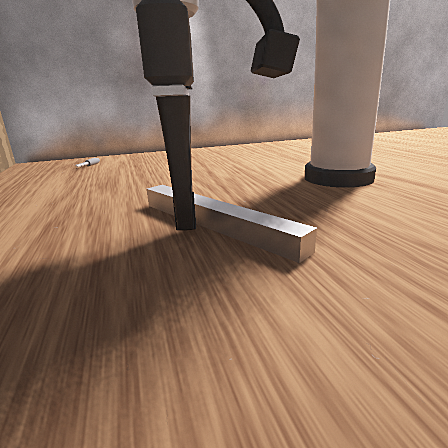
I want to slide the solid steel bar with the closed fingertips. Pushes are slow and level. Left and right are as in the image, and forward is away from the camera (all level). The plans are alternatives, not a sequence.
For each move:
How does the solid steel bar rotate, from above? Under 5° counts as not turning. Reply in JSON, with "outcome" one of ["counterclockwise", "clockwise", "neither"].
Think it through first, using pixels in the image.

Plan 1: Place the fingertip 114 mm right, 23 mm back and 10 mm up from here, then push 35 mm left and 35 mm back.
Center of mass: (214, 214)
Path: (326, 221) to (290, 242)
Looking along the push, its line passes 91 mm left of the center of mass.
Pushing on the left turns it clockwise.
Answer: {"outcome": "clockwise"}

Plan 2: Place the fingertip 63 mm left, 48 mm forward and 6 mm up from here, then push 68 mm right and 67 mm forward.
Center of mass: (214, 214)
Path: (128, 205) to (200, 185)
Looking along the push, its line passes 84 mm left of the center of mass.
Pushing on the left turns it clockwise.
Answer: {"outcome": "clockwise"}

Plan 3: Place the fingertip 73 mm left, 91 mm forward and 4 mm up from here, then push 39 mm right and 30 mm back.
Center of mass: (214, 214)
Path: (131, 195) to (160, 202)
Looking along the push, its line passes 1 mm right of the center of mass.
That leaves almost no lever to turn it.
Answer: {"outcome": "neither"}

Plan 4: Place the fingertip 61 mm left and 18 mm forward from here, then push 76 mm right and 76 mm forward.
Center of mass: (214, 214)
Path: (122, 221) to (208, 194)
Looking along the push, its line passes 61 mm left of the center of mass.
Pushing on the left turns it clockwise.
Answer: {"outcome": "clockwise"}

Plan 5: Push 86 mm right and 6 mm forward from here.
Center of mass: (214, 214)
Path: (186, 227) to (284, 221)
Looking along the push, its line passes 15 mm right of the center of mass.
Pushing on the right turns it counterclockwise.
Answer: {"outcome": "counterclockwise"}

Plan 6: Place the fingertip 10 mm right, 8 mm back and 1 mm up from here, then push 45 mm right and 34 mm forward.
Center of mass: (214, 214)
Path: (197, 229) to (247, 213)
Looking along the push, its line passes 11 mm right of the center of mass.
Pushing on the right turns it counterclockwise.
Answer: {"outcome": "counterclockwise"}

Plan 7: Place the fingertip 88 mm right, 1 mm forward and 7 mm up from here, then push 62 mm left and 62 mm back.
Center of mass: (214, 214)
Path: (287, 216) to (212, 251)
Looking along the push, its line passes 56 mm left of the center of mass.
Pushing on the left turns it clockwise.
Answer: {"outcome": "clockwise"}

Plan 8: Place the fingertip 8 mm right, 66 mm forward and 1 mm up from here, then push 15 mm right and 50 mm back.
Center of mass: (214, 214)
Path: (200, 202) to (213, 218)
Looking along the push, its line passes 2 mm right of the center of mass.
The fingertip meets that side 62° from head-on, so it slides along it, and the force ends up right of the center of mass.
That turns it counterclockwise.
Answer: {"outcome": "counterclockwise"}
